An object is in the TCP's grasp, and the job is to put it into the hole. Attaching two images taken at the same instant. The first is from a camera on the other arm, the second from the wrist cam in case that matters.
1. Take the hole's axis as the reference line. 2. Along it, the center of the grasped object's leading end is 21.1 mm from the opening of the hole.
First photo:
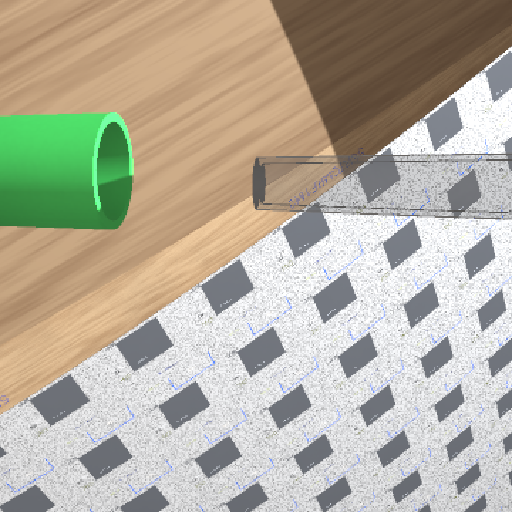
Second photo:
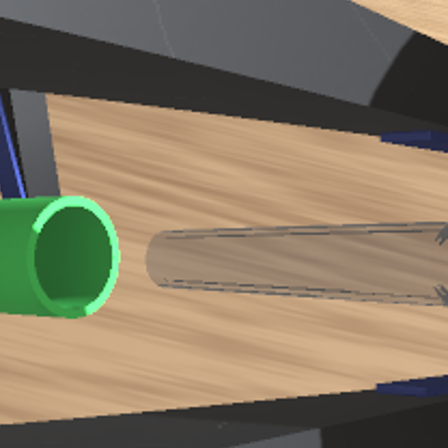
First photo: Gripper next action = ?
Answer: It's lined up and straight, so push it straight in.
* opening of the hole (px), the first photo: (114, 171)
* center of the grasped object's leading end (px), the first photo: (256, 183)
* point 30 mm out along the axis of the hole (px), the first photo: (321, 172)
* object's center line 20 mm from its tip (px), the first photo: (402, 185)
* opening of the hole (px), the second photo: (74, 257)
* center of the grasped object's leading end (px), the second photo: (166, 259)
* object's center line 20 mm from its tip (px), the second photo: (282, 261)
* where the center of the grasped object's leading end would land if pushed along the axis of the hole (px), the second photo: (65, 257)
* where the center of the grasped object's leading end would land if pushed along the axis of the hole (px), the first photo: (112, 182)
